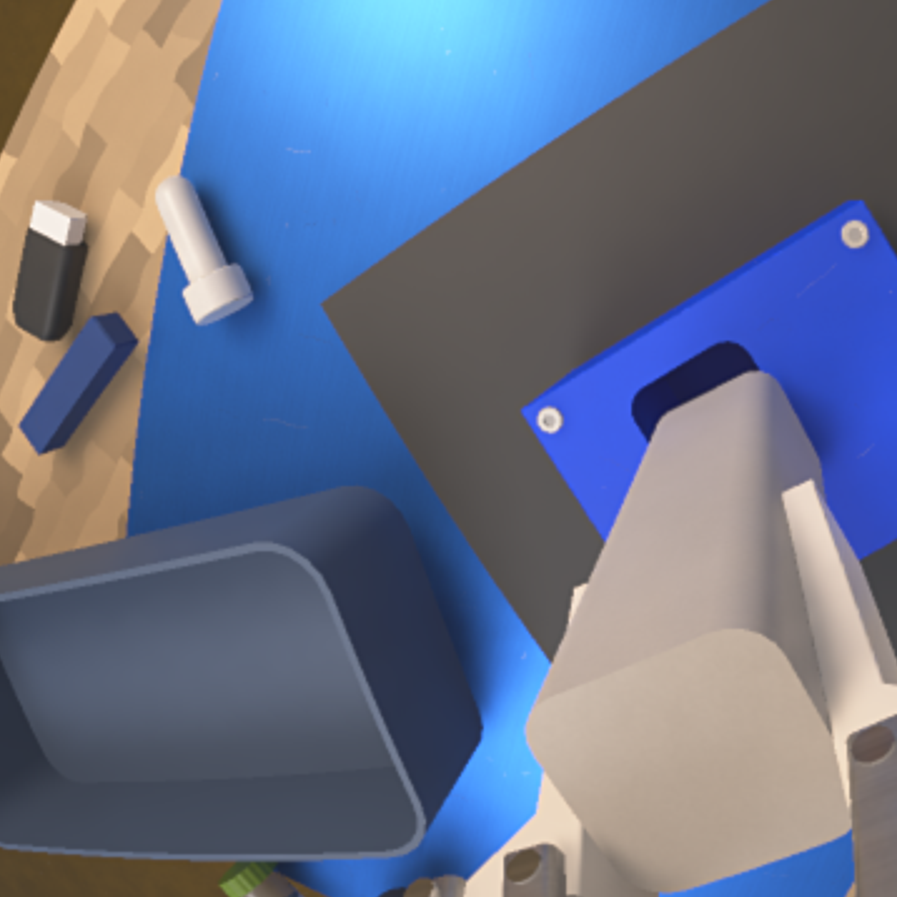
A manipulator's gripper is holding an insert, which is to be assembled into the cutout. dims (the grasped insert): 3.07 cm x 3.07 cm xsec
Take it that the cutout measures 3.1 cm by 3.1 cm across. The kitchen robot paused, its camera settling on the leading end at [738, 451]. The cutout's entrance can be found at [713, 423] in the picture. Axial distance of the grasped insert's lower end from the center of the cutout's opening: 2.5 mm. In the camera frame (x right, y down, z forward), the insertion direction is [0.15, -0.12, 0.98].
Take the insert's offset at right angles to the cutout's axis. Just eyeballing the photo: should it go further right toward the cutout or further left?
It should go further left.

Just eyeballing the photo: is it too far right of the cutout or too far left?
It's too far right.

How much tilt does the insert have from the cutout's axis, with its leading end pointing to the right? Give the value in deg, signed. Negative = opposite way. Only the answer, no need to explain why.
-1

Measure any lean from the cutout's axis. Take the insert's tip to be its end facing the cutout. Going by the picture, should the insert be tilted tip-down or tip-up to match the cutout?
tip-down

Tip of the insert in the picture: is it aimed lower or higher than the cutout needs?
higher

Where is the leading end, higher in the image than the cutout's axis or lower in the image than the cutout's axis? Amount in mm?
Lower, 5.8 mm

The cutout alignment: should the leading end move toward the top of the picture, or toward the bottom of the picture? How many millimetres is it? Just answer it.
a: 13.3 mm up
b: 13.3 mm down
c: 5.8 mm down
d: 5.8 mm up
d

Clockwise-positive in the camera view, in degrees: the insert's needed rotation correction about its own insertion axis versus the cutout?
-4°

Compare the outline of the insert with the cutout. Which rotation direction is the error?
Clockwise
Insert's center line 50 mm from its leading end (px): [728, 535]
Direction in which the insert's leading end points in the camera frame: [0.12, -0.16, 0.98]
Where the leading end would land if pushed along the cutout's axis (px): [739, 448]
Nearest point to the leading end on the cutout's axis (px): [712, 426]
